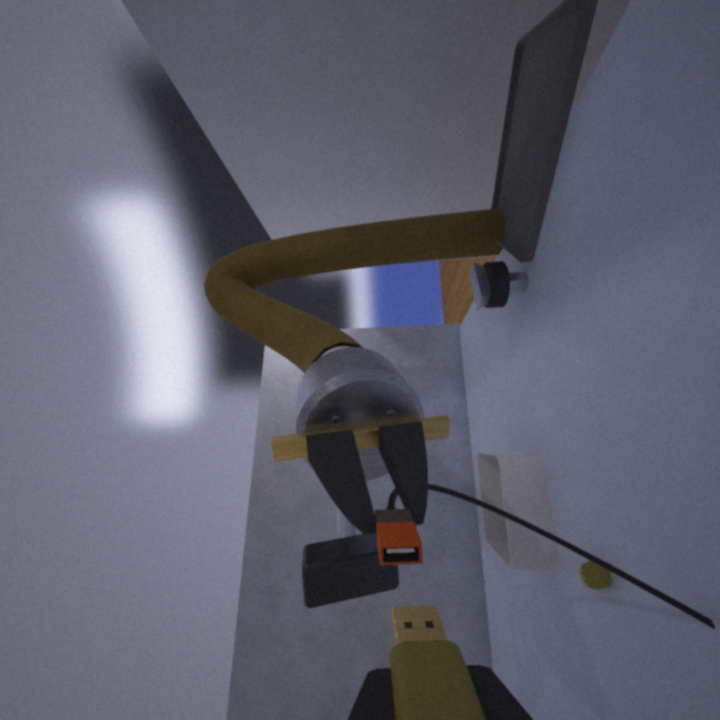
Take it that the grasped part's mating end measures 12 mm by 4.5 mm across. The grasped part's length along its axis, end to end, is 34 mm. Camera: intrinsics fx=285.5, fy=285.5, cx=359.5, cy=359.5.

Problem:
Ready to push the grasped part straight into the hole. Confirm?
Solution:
Yes. It's lined up and straight, so slide it straight in.
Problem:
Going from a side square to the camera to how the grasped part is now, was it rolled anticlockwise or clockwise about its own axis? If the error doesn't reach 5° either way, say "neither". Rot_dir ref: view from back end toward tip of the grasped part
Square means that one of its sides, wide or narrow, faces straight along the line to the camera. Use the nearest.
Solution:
Clockwise
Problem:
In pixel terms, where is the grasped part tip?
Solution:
(414, 613)
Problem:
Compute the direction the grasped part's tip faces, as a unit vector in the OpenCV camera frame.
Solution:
[-0.01, 0.00, 1.00]
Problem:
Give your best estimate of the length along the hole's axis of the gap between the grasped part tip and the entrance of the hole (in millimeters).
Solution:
23.1 mm
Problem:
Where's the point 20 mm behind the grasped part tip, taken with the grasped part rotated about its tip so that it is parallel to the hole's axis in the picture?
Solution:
(434, 702)
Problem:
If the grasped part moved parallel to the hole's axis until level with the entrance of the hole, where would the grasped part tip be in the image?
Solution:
(401, 554)
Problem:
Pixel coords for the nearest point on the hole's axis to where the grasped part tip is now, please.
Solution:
(414, 613)
